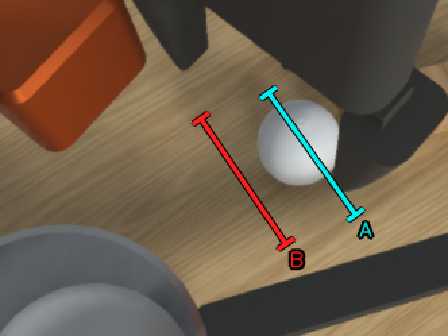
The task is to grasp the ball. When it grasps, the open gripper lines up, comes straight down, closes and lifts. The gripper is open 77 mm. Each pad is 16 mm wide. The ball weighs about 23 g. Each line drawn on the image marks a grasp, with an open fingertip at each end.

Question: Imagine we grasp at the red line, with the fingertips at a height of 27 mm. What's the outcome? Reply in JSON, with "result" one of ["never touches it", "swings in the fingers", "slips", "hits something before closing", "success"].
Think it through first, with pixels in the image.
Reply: Open fingertips: (200, 118) and (285, 243)
Way in: clear.
Between the pads: nothing. They close 8 mm to the side of it.
Answer: {"result": "never touches it"}
